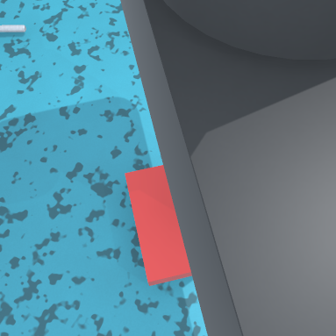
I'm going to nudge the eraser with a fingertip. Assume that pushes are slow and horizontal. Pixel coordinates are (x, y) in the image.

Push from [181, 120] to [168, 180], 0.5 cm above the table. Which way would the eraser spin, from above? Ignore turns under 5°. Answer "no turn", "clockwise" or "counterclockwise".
no turn
